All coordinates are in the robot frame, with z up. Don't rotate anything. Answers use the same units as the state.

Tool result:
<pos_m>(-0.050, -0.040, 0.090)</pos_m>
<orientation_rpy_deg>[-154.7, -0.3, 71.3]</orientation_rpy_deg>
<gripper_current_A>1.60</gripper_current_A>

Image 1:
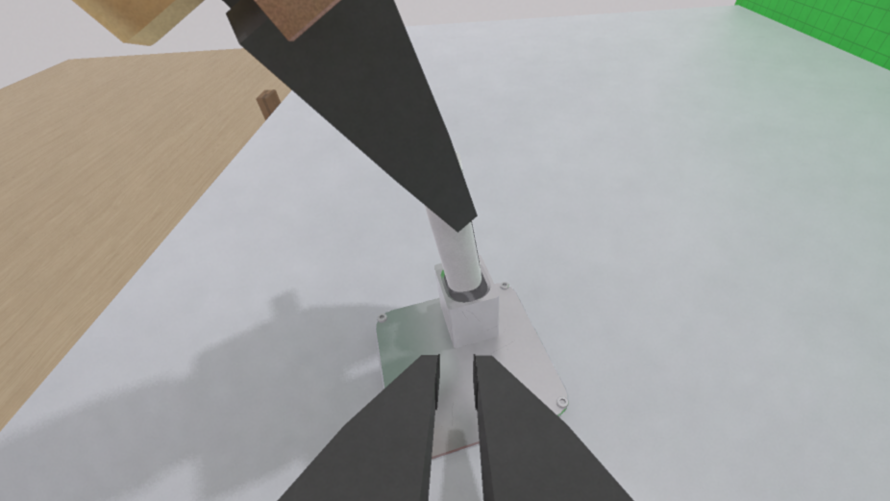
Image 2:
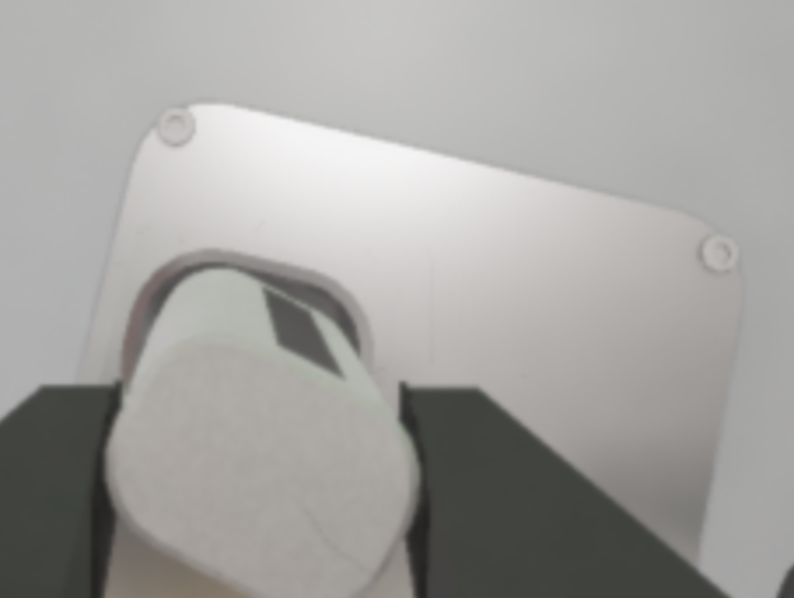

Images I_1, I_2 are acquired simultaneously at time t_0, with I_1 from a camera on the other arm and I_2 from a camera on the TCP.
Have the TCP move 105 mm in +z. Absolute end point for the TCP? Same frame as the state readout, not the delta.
(-0.050, -0.040, 0.195)
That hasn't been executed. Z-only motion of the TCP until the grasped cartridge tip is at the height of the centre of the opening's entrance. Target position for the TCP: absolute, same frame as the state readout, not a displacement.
(-0.050, -0.040, 0.085)
